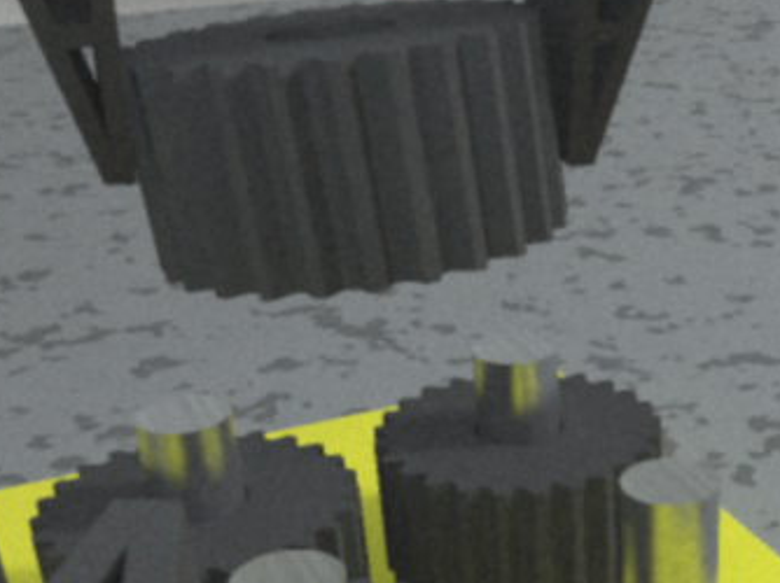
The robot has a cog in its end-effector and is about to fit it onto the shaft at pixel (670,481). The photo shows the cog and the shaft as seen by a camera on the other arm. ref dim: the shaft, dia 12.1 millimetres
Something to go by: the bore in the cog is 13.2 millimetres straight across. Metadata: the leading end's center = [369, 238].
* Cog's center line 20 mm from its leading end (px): [331, 40]
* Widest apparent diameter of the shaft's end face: 100 px
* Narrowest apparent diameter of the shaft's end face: 47 px
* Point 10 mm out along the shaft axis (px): [670, 405]
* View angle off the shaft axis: 62°
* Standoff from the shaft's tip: 32 mm
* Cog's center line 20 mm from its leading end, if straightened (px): [347, 41]
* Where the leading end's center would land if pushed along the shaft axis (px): [397, 501]
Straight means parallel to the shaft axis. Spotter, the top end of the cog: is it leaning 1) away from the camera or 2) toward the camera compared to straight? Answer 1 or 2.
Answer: 1
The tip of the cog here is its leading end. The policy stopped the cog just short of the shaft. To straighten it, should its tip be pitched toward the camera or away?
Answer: Its tip should be pitched away from the camera.
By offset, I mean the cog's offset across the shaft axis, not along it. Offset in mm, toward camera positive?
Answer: 2 mm
